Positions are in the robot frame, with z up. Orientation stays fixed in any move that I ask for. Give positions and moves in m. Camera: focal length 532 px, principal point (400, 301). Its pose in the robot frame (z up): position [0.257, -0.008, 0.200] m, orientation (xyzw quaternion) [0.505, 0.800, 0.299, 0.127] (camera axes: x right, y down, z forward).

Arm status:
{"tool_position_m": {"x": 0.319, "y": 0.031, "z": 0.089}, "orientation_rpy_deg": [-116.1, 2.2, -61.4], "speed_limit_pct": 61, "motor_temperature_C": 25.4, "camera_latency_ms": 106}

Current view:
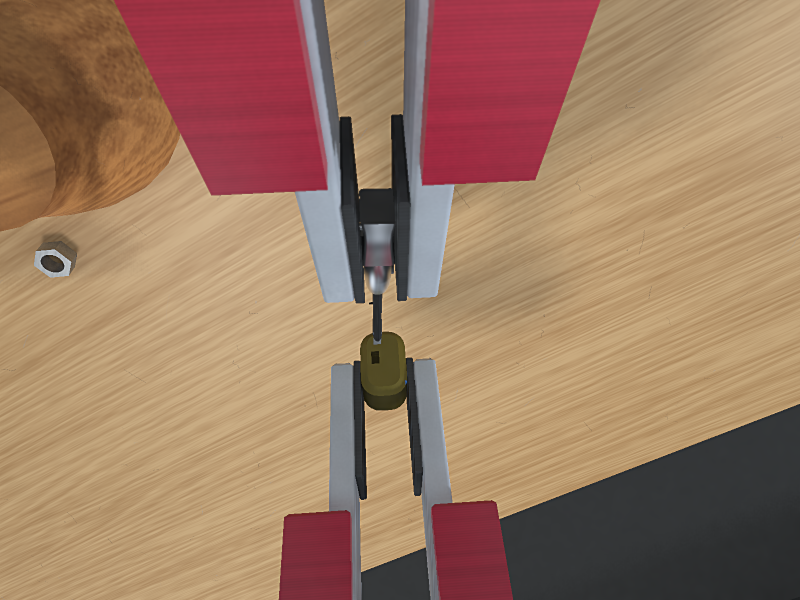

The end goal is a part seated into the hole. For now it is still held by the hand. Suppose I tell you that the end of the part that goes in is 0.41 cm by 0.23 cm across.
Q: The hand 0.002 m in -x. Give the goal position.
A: {"x": 0.317, "y": 0.031, "z": 0.089}

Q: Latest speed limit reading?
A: 61%
